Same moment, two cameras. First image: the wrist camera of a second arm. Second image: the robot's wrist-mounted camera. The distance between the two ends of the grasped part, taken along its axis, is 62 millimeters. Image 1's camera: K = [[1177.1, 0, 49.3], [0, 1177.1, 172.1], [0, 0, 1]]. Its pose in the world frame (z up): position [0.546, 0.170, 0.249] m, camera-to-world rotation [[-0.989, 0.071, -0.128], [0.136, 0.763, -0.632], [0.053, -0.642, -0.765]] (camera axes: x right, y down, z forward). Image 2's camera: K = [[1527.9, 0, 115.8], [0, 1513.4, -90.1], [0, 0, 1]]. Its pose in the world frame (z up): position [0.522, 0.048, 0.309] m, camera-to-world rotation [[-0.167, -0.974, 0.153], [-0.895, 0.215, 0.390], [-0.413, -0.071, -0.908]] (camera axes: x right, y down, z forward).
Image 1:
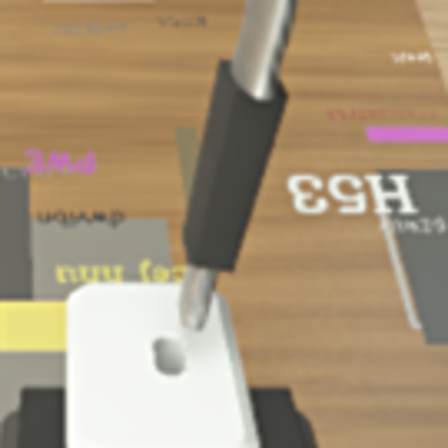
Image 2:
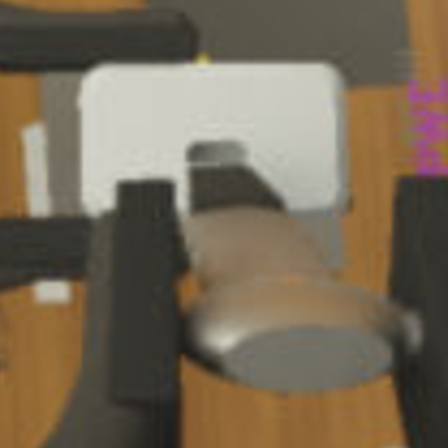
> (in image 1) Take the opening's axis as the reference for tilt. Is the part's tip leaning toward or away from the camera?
It's leaning toward the camera.

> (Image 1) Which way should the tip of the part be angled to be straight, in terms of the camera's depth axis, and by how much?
Away from the camera, 5°

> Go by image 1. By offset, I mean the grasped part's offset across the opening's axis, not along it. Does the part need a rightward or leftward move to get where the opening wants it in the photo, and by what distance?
Leftward, 1.9 mm

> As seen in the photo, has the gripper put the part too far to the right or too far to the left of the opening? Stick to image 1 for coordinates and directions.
It has put it too far to the right.

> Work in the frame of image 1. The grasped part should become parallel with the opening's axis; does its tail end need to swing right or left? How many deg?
10° left

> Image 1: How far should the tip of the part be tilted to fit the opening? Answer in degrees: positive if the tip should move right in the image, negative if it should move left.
+10°
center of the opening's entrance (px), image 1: [169, 354]
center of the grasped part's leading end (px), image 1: [190, 316]
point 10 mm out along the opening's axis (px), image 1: [173, 270]
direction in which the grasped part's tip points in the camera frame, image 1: [-0.18, 0.90, 0.39]
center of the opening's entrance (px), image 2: [216, 155]
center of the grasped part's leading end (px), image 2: [213, 172]
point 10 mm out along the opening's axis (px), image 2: [219, 156]
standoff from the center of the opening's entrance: 5.1 mm
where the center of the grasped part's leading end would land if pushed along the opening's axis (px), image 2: [212, 172]
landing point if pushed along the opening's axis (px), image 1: [188, 357]
